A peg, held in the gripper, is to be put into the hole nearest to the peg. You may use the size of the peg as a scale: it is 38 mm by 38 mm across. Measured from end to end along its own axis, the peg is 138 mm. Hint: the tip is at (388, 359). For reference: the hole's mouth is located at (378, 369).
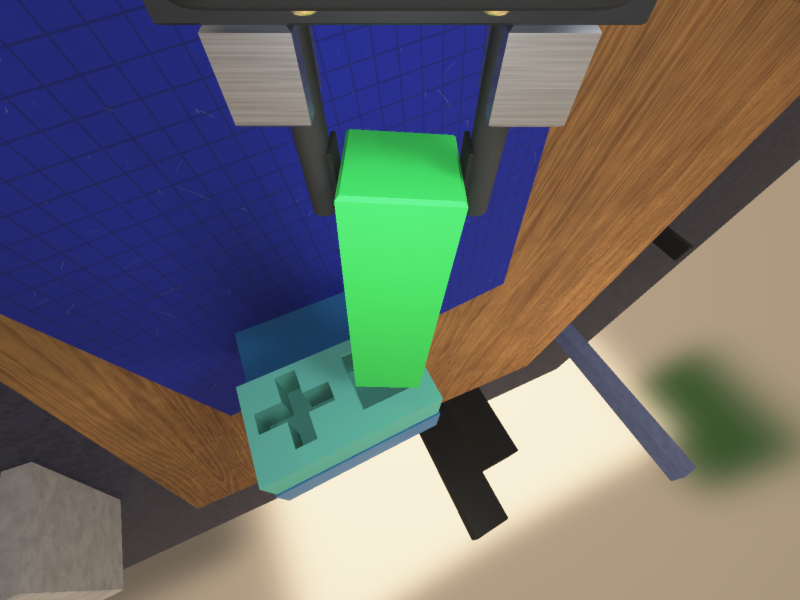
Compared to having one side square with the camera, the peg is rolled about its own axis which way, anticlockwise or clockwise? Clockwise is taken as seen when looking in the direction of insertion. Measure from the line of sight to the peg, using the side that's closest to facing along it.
anticlockwise
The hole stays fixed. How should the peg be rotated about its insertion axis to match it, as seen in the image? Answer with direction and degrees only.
counterclockwise 26 degrees
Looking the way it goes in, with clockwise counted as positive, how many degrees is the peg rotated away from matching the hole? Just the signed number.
+26
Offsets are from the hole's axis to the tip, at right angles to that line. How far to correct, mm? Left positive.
7 mm
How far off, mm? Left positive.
-7 mm
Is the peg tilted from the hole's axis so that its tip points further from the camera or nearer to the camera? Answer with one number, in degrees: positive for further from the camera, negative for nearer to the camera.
-2
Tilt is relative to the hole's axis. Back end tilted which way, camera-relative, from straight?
Away from the camera.
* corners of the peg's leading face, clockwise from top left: (361, 334), (415, 335), (416, 386), (357, 385)
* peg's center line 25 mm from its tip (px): (389, 340)
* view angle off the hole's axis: 22 deg
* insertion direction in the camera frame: [0.00, 0.55, 0.83]
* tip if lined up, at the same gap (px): (377, 360)
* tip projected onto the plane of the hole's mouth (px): (388, 368)
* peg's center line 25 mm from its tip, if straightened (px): (386, 341)
